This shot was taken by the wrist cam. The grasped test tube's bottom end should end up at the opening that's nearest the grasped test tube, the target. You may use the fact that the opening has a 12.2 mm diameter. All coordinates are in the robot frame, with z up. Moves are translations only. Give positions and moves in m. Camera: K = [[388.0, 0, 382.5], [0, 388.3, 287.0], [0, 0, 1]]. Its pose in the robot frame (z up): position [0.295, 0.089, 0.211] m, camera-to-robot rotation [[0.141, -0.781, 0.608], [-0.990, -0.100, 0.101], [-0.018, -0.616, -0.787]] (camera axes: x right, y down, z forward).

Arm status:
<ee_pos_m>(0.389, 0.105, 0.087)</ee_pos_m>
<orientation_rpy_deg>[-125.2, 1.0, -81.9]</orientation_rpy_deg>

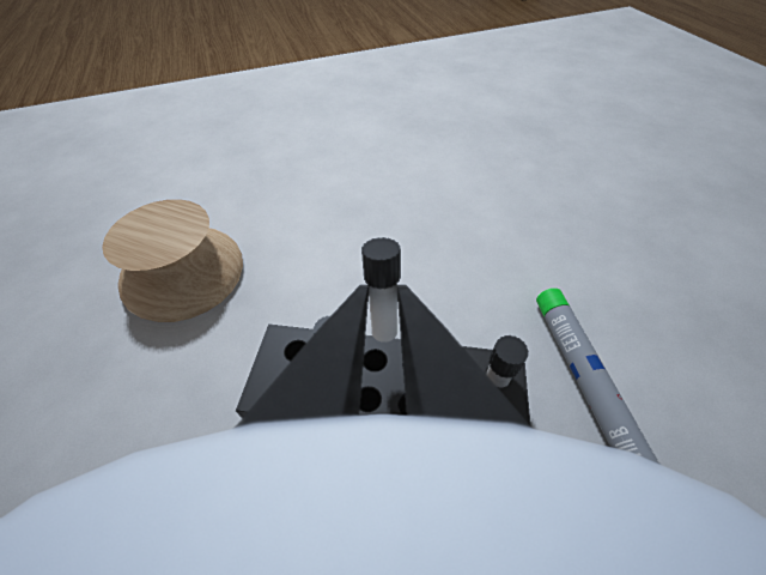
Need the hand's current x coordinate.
0.389
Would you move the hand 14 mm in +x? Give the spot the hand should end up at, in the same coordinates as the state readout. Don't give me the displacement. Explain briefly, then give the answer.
Now at (0.389, 0.105, 0.087)
Move by (0.014, 0.000, 0.000)
x: 0.389 + 0.014 = 0.403
y: 0.105 + 0.000 = 0.105
z: 0.087 + 0.000 = 0.087
=> (0.403, 0.105, 0.087)
